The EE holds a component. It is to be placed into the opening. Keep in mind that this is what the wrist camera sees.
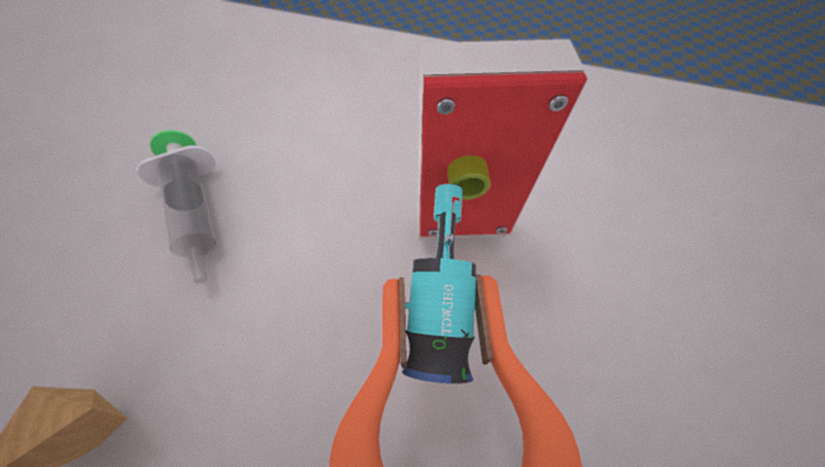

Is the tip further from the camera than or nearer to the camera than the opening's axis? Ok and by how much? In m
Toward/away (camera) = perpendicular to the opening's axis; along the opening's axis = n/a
Nearer, 0.0033 m
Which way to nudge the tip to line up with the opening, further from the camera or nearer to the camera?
Further
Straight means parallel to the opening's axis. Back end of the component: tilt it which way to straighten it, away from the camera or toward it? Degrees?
Toward the camera, 15.7°
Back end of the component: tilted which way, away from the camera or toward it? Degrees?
Away from the camera, 15.7°
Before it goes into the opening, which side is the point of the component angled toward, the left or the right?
It's angled toward the right.
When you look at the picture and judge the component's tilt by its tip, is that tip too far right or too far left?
The tip is too far right.
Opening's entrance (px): (469, 188)
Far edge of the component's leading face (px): (450, 193)
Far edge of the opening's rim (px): (470, 196)
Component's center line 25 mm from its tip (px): (443, 272)
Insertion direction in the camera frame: [-0.04, -0.86, 0.50]
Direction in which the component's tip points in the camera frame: [0.08, -0.97, 0.22]
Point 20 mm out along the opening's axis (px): (479, 245)
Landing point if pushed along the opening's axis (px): (448, 184)
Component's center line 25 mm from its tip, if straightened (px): (458, 265)
